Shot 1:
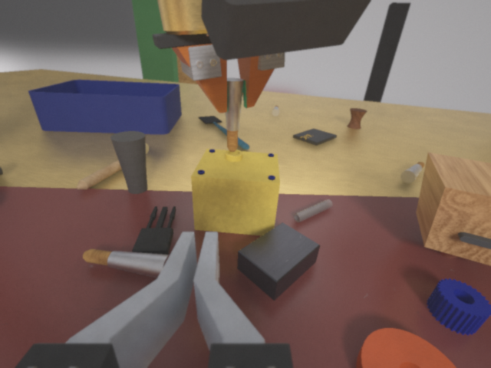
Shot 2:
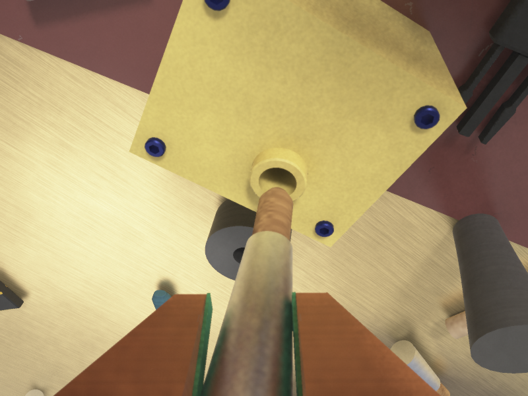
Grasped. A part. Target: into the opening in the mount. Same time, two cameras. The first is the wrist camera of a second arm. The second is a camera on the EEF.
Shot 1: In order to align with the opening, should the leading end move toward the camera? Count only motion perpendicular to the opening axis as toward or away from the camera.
yes
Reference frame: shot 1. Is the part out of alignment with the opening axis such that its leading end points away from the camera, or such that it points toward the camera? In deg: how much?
away, 1°
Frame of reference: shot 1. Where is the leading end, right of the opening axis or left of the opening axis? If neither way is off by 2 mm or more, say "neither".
neither
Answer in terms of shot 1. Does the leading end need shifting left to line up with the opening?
no
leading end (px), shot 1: (232, 150)
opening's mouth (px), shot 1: (234, 152)
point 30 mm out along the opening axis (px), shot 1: (235, 113)
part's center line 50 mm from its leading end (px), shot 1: (233, 82)
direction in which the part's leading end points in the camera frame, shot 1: [-0.04, 0.86, 0.51]
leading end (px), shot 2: (277, 195)
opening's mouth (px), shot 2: (277, 183)
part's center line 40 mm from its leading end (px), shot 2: (254, 346)
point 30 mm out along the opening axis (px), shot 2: (259, 286)
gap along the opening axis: 0.2 mm
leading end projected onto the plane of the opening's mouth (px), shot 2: (277, 194)
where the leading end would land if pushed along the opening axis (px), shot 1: (232, 150)
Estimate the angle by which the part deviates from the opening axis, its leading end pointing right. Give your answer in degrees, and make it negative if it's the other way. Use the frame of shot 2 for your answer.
-1
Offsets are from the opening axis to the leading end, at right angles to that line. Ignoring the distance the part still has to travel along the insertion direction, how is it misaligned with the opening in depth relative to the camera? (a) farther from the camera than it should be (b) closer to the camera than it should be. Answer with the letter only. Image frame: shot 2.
a
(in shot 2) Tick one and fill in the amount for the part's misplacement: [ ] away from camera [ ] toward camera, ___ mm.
Away from camera, 3.5 mm
